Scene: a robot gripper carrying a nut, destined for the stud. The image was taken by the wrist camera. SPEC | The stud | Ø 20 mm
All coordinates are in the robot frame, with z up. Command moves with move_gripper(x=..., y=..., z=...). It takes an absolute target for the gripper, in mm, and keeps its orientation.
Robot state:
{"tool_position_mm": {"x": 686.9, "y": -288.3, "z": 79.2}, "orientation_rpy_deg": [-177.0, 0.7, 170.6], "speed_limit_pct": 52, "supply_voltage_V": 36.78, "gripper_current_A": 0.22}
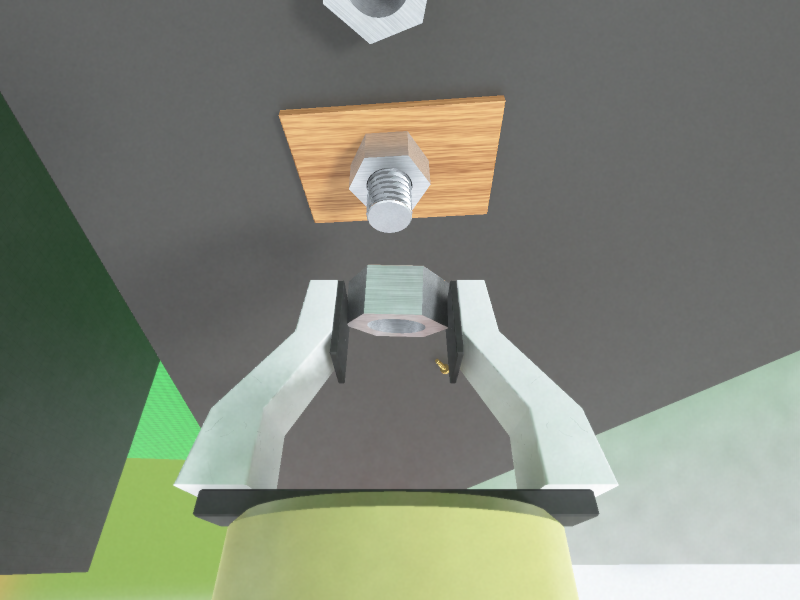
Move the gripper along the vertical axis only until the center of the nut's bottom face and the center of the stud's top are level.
move_gripper(x=686.9, y=-288.3, z=43.4)

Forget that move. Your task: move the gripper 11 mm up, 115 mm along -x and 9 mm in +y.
move_gripper(x=571.9, y=-279.3, z=90.2)
